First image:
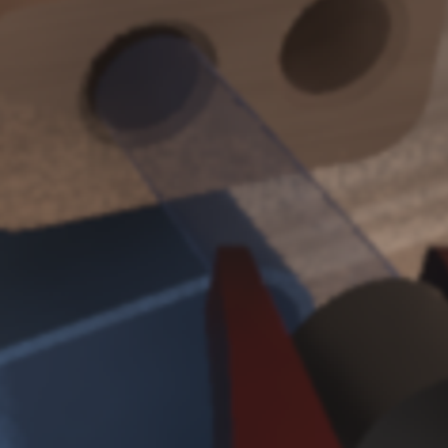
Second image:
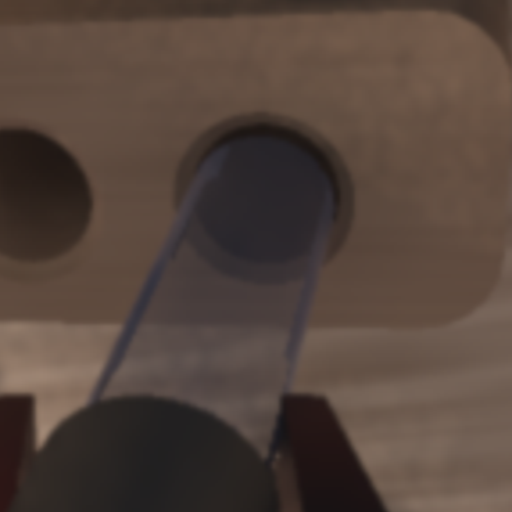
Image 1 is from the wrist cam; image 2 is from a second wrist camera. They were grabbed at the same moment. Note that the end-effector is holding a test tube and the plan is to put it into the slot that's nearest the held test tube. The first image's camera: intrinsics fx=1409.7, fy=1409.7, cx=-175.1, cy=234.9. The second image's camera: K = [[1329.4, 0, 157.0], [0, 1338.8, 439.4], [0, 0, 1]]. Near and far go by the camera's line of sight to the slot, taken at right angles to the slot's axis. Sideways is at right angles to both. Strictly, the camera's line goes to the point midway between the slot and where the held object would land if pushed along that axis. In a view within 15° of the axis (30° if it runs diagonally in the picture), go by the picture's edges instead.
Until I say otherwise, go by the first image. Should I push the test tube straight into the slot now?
Yes. It's lined up and straight, so slide it straight in.
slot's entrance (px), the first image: (148, 85)
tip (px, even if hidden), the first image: (149, 85)
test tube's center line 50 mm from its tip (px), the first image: (329, 310)
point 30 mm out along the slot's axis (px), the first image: (246, 207)
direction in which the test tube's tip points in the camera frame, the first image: [-0.21, -0.57, 0.80]
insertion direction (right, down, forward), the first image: [-0.21, -0.57, 0.80]
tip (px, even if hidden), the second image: (262, 203)
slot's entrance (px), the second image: (262, 201)
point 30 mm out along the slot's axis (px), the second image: (216, 331)
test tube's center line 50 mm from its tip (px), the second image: (172, 454)
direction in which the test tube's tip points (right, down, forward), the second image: [0.21, -0.54, 0.82]
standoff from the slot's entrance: 0 mm
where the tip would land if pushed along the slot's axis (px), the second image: (262, 203)
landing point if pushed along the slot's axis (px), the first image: (148, 84)
